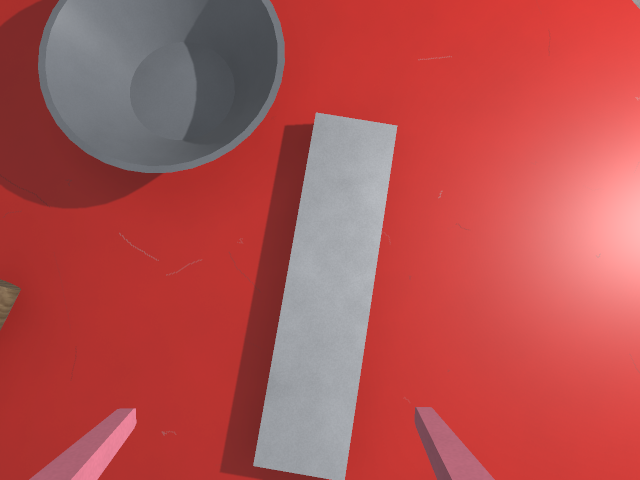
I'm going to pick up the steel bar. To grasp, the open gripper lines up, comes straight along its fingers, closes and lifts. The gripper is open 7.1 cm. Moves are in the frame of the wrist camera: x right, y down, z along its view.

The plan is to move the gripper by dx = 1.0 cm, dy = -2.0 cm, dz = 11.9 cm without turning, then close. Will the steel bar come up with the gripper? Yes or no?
No
